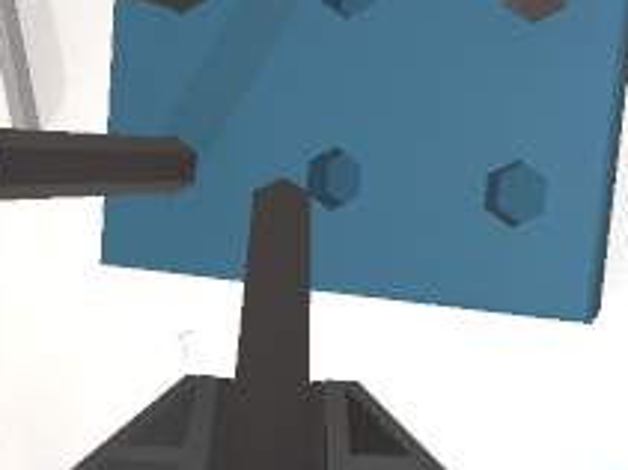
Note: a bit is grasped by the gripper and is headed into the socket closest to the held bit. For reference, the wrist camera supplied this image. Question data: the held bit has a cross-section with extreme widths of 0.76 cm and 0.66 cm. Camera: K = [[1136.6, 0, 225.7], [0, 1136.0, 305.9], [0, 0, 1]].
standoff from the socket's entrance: 18.7 mm
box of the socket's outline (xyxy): [306, 148, 361, 209]
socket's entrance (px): (333, 178)
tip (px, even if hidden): (282, 204)
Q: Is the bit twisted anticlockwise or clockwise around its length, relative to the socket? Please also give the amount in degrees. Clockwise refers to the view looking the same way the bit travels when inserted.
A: clockwise, 2 degrees
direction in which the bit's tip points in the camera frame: [0.07, -0.54, 0.84]
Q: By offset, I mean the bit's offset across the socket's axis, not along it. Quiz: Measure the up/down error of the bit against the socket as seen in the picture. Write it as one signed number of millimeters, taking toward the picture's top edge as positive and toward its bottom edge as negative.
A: -2.8 mm
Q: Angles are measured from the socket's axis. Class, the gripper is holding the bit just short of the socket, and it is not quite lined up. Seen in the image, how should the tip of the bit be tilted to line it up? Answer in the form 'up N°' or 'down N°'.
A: down 27°
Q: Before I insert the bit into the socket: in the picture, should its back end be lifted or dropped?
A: Lifted
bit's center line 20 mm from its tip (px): (277, 297)
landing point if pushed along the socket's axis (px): (331, 200)
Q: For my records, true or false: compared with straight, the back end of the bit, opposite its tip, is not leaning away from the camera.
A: True
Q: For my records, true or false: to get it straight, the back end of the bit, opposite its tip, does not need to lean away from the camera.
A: False
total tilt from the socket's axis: 32 degrees
